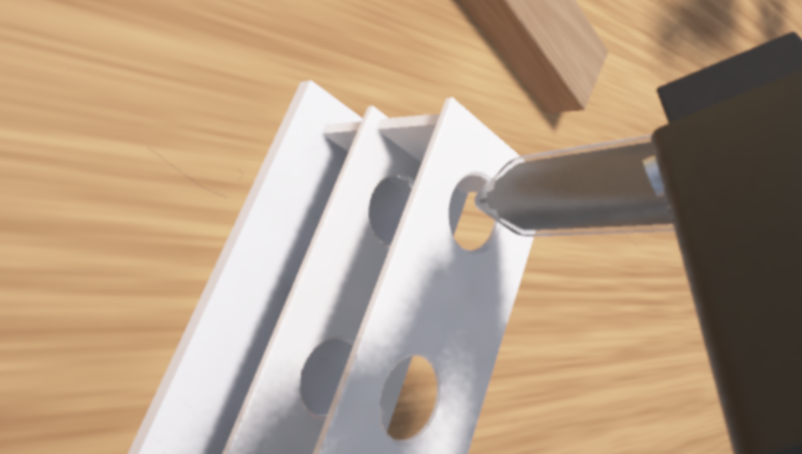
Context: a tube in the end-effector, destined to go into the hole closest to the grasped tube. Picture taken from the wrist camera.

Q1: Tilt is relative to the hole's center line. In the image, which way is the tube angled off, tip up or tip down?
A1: Tip down
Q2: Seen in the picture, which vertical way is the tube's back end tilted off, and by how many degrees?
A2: Up, 4°
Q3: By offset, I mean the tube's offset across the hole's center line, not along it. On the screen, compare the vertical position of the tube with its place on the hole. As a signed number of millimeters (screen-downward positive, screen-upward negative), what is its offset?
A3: -3 mm
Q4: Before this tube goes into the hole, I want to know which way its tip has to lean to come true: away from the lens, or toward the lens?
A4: Toward the lens
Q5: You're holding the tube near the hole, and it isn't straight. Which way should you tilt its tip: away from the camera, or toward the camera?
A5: toward
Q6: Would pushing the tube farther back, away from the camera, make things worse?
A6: No
